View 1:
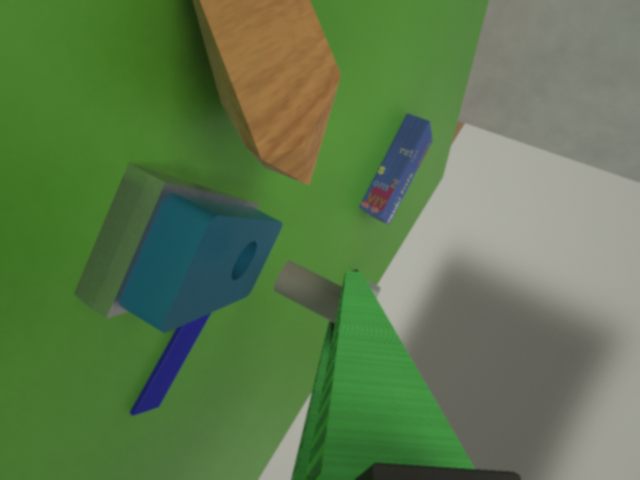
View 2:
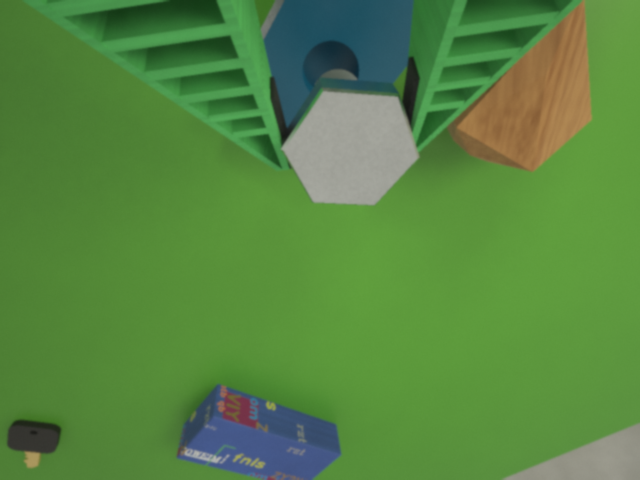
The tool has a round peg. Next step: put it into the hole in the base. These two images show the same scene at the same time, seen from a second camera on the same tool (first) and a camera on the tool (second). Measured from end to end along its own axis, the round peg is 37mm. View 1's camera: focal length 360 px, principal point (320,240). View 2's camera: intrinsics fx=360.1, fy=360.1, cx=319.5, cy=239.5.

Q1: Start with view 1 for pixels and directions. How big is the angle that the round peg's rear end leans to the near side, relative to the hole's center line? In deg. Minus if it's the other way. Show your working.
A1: If it were straight, the round peg would be seen about 78° from end-on
It's seen about 76° from end-on
Its rear end leans 78 - 76 = 2° to the near side, so its tip points to the far side
Final answer: +2
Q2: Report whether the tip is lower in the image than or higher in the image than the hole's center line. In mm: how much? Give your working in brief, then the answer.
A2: Tip at (282,275), hole at (244,260)
Gap along the axis ≈ 17.0 mm
Pushed straight in, it lands at (247,256)
Its miss has a component of 5.0 px toward the top of the picture
Scale that way ≈ 2.46 px/mm
Offset = 5.0 / 2.46 = 2.0 mm
Final answer: 2.0 mm higher
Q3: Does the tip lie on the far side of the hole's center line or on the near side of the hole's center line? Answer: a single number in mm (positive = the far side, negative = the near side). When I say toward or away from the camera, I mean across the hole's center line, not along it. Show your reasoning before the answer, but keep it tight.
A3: View 1: tip at (282,275), hole at (244,260)
View 2: tip at (336,95), hole at (330,72)
Let g be the gap along the axis, d the offset away from view 1's camera, and s the offset downward in view 1
s ≈ -2.0 mm
In view 1 it looks 16.2 mm out along the axis: 0.95 g + 0.31 d = 16.2
In view 2 it looks 1.1 mm across the axis (right is positive): -0.83 d - 0.55 s = 1.1
Solving: g = 17.1 mm, d = 0.0 mm
Final answer: 0.0
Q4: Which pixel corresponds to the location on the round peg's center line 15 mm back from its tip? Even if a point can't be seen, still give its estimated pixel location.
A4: (315,292)
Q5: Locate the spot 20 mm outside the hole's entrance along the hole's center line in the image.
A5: (286,283)
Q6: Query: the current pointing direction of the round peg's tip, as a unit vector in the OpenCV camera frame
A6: [-0.88, -0.43, 0.20]
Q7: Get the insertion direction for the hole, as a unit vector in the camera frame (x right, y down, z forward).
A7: [-0.88, -0.45, 0.16]
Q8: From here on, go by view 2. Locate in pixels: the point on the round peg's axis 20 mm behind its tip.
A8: (343,122)
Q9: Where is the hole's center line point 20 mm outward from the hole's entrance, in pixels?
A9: (332,93)
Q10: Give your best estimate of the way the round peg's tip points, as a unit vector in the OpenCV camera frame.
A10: [-0.04, -0.63, 0.77]
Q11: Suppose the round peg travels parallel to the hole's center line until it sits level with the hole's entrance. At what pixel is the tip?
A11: (334,77)
